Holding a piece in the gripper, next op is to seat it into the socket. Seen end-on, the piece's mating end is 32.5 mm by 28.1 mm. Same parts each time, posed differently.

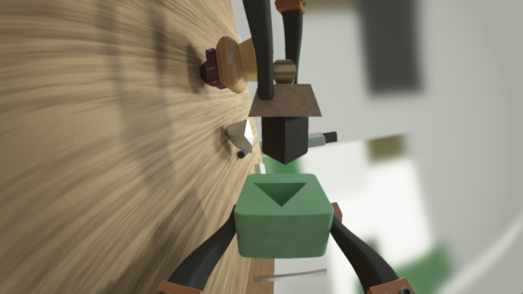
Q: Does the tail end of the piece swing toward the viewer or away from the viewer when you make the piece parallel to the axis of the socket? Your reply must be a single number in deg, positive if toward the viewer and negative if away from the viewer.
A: 0

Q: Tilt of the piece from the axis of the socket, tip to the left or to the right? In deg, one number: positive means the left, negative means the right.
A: 0

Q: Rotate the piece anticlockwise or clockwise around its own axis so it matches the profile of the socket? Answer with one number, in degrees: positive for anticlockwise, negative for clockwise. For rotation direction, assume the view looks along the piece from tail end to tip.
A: 3

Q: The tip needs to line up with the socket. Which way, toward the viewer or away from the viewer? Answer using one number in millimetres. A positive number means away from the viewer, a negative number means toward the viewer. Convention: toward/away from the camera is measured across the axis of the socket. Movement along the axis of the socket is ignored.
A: -3.2

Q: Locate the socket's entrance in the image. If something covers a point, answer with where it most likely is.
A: (280, 189)

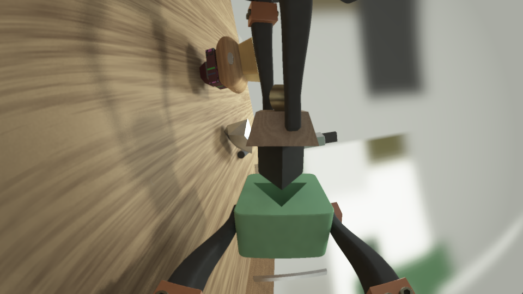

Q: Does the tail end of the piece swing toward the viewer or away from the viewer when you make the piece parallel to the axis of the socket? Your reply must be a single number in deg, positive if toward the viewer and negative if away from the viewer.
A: -1

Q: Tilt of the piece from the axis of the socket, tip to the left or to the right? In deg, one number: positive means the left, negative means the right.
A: 0

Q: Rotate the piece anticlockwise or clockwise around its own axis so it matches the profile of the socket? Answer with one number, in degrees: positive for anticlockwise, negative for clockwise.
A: 0

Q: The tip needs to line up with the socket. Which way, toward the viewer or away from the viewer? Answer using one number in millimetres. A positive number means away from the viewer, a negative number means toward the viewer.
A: -2.2

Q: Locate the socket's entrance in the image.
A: (280, 189)

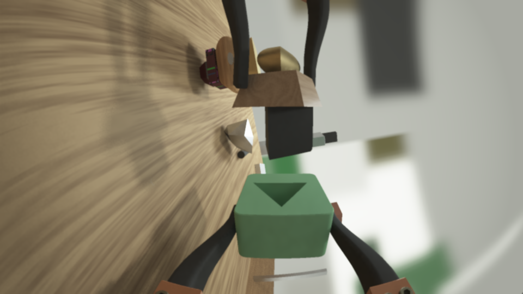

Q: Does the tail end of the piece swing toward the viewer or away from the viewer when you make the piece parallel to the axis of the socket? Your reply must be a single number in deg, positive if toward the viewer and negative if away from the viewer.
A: 0

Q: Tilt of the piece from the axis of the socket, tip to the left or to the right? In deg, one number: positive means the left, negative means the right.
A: 0

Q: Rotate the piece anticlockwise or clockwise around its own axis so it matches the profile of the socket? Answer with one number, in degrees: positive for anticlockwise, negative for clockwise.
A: 24

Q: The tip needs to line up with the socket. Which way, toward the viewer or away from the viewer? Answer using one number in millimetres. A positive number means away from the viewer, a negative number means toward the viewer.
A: 5.9

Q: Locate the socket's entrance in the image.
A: (280, 189)

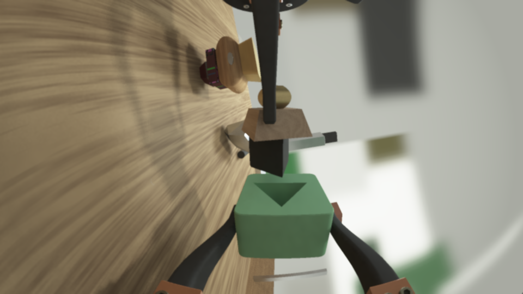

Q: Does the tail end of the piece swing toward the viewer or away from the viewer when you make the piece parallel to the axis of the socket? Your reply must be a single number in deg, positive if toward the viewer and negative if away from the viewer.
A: -2

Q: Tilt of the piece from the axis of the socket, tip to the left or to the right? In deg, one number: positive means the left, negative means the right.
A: 0

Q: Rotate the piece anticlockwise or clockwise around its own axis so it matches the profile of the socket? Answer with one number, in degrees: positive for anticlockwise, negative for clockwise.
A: -20

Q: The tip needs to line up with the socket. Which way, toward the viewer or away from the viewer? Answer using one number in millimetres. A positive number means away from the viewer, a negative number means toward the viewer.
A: -18.6

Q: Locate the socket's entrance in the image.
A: (280, 189)

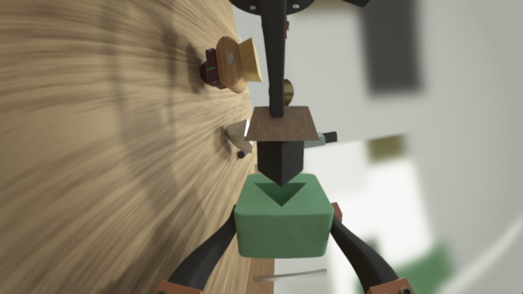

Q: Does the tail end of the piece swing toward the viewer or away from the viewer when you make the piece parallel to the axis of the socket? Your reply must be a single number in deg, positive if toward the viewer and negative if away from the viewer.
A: 0

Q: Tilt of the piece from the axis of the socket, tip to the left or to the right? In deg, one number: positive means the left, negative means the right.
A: 0

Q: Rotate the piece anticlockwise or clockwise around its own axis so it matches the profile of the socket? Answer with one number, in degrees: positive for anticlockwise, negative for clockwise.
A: 0

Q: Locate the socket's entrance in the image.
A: (280, 189)

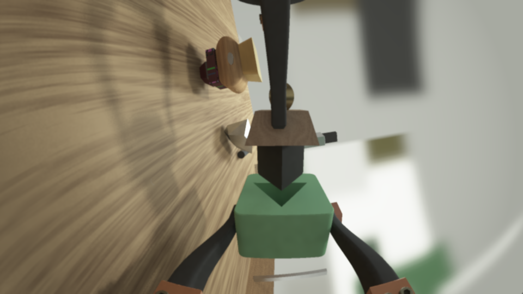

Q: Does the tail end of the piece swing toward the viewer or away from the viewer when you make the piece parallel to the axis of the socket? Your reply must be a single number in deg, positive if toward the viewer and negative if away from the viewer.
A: 0

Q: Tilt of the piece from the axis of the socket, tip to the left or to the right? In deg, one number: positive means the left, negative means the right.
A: 0

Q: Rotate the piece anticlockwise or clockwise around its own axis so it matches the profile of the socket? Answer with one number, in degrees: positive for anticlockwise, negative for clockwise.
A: 0

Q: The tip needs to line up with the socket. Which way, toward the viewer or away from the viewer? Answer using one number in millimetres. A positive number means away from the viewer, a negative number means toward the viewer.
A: 0.0

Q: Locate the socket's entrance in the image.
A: (280, 189)

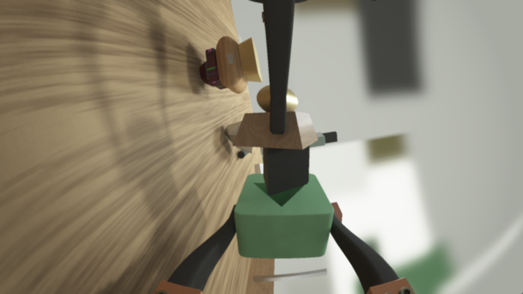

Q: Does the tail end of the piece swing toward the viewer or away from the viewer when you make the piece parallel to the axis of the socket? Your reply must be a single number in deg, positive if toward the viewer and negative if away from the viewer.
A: 4

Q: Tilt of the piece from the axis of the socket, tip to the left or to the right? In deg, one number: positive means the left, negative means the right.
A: 0

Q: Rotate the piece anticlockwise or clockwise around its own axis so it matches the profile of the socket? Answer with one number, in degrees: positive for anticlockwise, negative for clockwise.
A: 22

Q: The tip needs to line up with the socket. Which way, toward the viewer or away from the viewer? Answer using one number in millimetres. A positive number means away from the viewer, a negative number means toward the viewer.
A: 7.0

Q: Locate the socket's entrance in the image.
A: (280, 189)

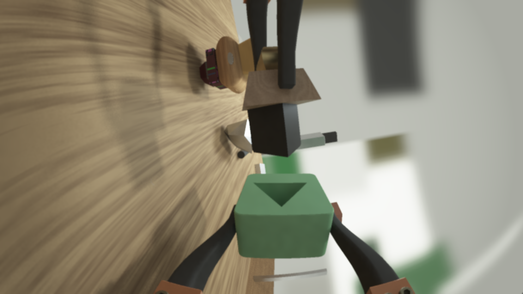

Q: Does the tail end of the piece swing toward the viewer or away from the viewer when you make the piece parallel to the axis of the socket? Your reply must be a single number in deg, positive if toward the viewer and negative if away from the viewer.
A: 3

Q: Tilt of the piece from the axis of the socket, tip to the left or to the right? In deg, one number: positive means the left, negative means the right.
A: -6

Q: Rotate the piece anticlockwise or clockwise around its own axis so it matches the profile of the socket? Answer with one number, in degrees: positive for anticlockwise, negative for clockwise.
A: -11

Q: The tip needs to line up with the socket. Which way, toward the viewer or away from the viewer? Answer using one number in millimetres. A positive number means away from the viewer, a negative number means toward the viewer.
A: 6.5

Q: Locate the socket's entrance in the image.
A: (280, 189)
